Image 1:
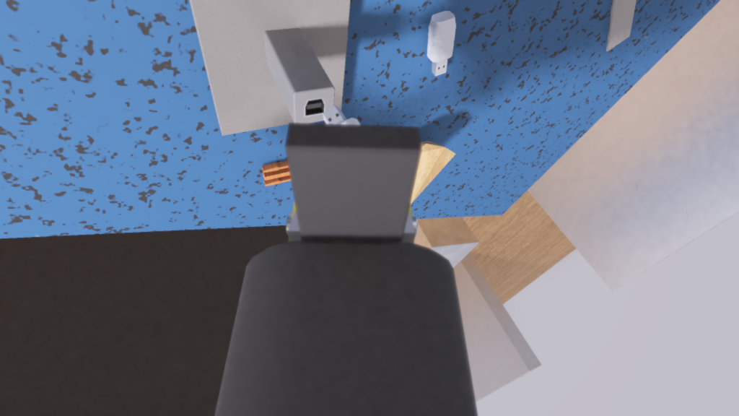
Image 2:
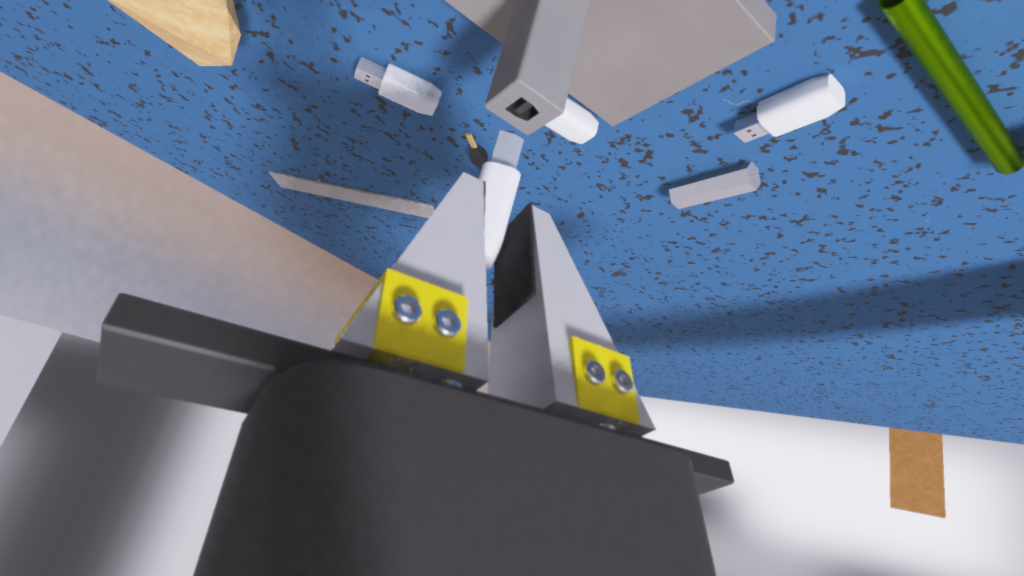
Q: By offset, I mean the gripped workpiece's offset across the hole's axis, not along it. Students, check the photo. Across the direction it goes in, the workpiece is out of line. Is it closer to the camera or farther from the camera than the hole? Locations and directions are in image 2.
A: Farther

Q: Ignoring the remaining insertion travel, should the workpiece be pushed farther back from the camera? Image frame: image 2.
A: No.

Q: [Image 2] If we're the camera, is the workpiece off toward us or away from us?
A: away from us

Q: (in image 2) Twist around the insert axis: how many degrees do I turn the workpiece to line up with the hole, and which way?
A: 28.0°, clockwise

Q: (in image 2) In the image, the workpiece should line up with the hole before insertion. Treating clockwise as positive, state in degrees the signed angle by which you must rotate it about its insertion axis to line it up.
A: +28.0°

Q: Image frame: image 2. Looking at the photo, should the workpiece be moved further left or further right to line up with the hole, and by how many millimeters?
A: Further right, 1.1 mm

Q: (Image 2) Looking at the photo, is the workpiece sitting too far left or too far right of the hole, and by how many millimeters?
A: Too far left, 1.1 mm

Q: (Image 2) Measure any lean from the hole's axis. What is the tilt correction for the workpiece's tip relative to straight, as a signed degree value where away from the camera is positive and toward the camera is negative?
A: +2.1°
